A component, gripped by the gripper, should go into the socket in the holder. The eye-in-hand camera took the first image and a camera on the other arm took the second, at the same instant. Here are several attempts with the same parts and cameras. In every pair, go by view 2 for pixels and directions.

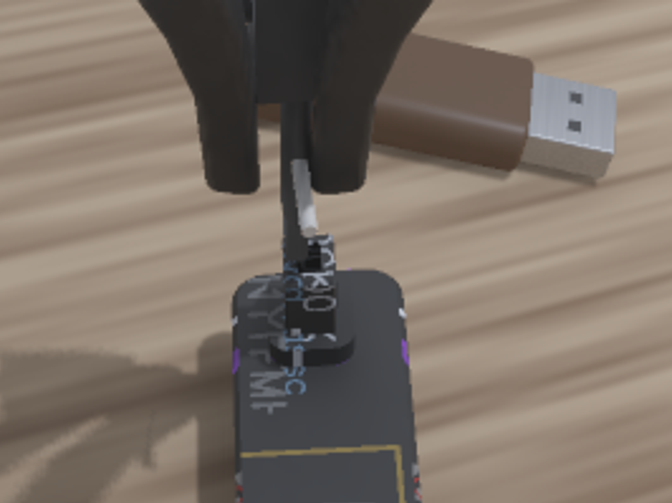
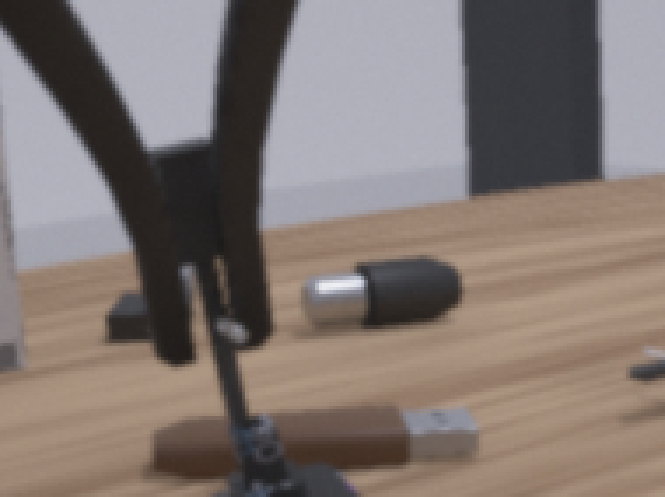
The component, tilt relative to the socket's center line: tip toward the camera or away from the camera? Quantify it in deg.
Away, 0.4°

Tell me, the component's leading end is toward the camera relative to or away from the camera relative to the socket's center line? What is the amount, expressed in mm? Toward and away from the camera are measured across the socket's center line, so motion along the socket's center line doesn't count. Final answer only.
0 mm

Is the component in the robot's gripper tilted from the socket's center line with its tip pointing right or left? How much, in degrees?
Left, 2.1°

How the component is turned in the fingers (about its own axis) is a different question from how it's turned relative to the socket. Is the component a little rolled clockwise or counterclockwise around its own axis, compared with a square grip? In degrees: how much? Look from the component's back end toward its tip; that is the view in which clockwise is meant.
Counterclockwise, 6.2°

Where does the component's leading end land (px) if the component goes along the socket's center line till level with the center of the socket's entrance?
(239, 427)

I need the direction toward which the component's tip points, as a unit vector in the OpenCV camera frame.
[0.21, 0.90, 0.38]

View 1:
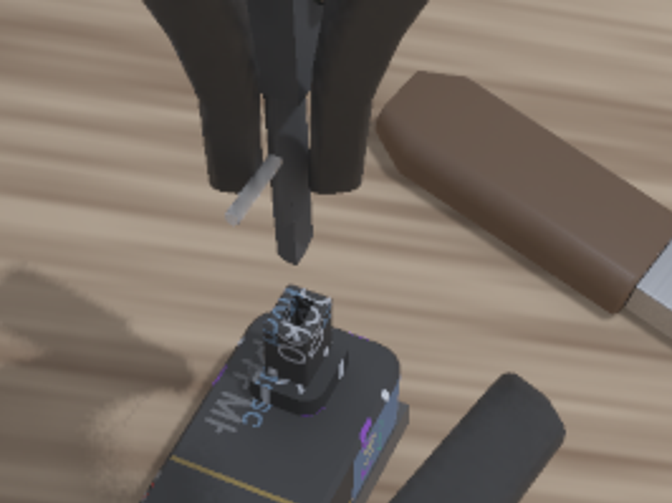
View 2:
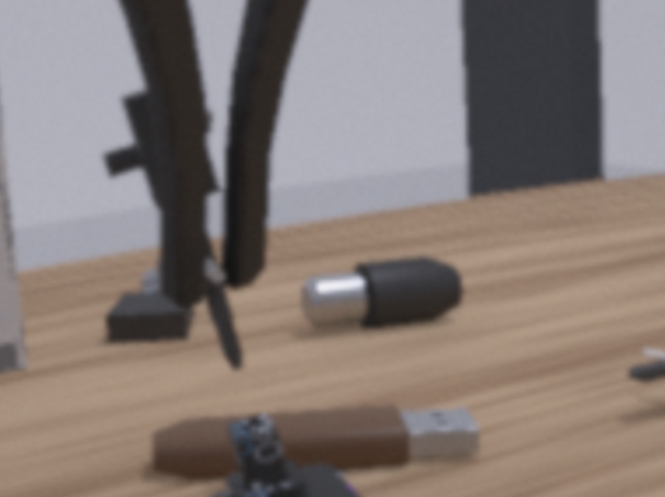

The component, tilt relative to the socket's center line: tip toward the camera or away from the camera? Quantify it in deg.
0.0°

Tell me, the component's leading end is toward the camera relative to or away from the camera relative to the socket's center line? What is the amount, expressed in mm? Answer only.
0 mm

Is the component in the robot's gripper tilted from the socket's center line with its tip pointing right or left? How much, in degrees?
Right, 2.3°

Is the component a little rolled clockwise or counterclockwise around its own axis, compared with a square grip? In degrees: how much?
Clockwise, 28.5°

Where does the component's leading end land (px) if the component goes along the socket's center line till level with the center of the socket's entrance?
(251, 424)

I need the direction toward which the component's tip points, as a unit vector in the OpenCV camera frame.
[0.28, 0.89, 0.37]
